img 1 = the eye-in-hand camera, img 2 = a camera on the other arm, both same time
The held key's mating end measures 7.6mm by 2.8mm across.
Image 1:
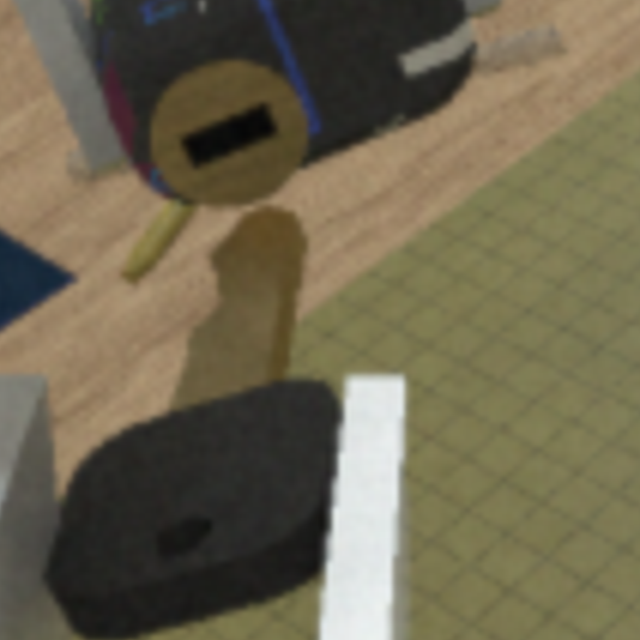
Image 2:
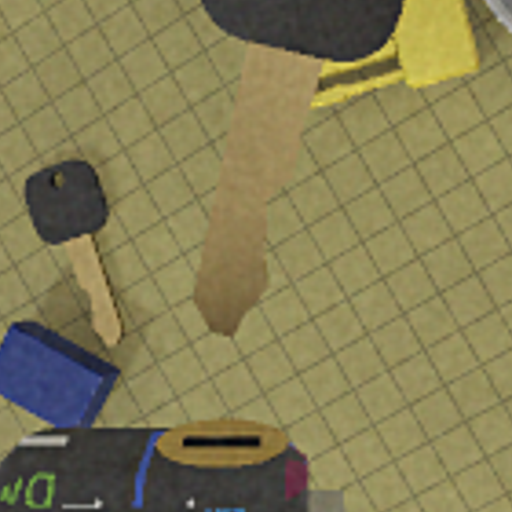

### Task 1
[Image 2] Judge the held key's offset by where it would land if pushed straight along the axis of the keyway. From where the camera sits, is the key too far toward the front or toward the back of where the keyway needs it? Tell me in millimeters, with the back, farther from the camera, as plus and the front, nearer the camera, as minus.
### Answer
+4.0 mm
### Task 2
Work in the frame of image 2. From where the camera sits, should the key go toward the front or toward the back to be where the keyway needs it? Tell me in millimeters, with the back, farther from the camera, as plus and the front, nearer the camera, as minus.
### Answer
-4.0 mm
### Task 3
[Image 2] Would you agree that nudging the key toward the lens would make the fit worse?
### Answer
No
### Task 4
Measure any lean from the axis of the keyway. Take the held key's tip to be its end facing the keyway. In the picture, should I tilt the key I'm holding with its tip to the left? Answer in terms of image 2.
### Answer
No
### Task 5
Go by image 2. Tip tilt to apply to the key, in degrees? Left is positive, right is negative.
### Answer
-13°
